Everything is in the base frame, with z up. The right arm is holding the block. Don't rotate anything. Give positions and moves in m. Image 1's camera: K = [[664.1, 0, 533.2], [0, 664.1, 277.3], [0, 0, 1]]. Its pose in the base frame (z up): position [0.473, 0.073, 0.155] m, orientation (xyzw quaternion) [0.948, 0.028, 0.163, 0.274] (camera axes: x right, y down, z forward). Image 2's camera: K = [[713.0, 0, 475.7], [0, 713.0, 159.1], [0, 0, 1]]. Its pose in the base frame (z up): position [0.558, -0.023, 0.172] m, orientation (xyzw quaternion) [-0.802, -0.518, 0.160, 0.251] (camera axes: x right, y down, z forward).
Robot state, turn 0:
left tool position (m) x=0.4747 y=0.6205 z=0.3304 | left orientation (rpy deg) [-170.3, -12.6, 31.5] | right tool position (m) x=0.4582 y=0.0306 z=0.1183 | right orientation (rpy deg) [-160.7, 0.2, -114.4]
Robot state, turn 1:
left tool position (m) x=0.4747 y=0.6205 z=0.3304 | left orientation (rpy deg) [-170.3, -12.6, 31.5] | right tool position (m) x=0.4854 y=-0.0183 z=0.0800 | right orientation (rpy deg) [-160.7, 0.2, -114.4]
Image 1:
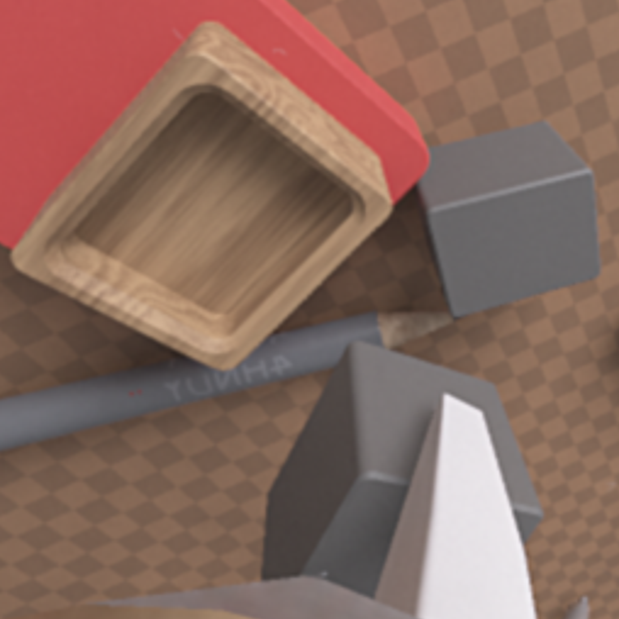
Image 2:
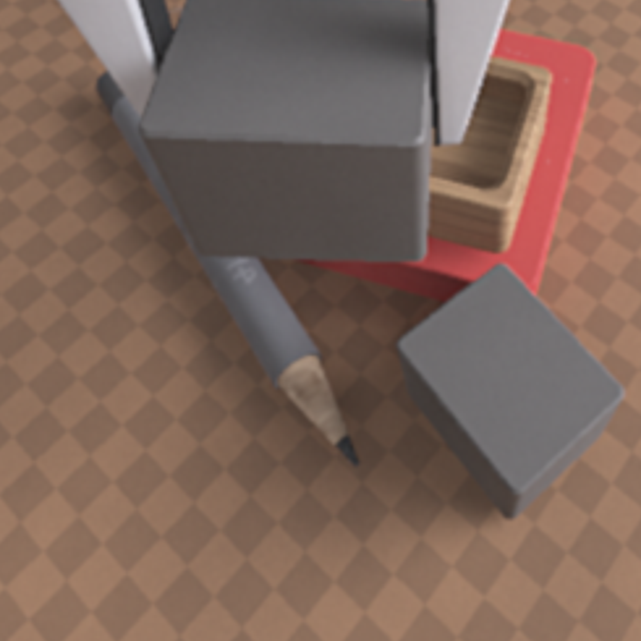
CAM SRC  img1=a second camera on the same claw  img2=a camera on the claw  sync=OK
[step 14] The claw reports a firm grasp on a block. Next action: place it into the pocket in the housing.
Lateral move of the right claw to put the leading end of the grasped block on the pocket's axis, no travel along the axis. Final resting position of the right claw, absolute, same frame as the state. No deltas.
x=0.4576 y=0.0121 z=0.0800
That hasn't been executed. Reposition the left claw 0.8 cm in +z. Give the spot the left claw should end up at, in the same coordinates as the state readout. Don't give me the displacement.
x=0.4747 y=0.6205 z=0.3384
